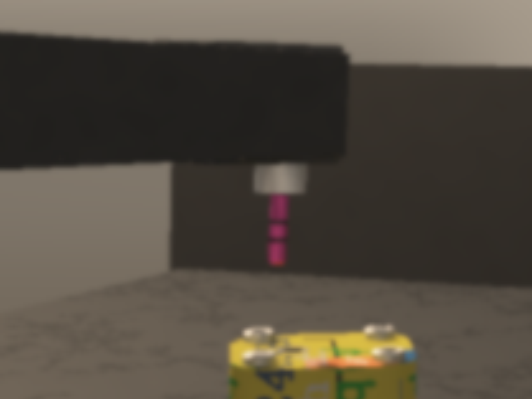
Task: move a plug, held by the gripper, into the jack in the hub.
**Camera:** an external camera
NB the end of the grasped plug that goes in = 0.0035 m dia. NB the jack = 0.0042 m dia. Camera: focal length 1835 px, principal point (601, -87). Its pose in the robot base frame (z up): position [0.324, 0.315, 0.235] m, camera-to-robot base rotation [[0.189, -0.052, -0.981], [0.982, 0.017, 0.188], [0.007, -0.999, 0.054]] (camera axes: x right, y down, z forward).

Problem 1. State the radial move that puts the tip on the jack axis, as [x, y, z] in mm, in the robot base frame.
[5.4, 3.2, 0.0]
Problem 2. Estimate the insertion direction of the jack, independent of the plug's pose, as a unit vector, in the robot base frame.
[0.00, 0.00, -1.00]
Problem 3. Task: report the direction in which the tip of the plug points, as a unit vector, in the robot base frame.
[0.03, -0.03, -1.00]
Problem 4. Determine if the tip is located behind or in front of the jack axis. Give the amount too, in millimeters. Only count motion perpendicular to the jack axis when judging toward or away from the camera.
Can't tell exactly from this view: somewhere between 3.0 mm behind and 15.0 mm behind. I'd look again from closer, or from another side.
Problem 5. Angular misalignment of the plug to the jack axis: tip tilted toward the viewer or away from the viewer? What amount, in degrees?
Unclear from this view: somewhere between 24 degrees toward and 9 degrees away. A closer look or another angle would help.
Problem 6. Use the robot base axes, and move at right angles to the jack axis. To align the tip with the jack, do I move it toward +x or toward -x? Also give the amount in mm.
Hard to tell from this view: probably between 3.0 mm -x and 8.0 mm +x. A closer look or another angle would help.
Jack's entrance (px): (292, 350)
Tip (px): (276, 263)
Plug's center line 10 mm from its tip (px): (279, 212)
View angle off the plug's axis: 84 degrees
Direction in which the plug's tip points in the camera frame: [-0.03, 1.00, -0.09]
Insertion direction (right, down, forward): [-0.01, 1.00, -0.05]
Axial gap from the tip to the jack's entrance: 16.0 mm
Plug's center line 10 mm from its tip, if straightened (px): (277, 212)
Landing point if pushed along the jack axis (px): (275, 345)
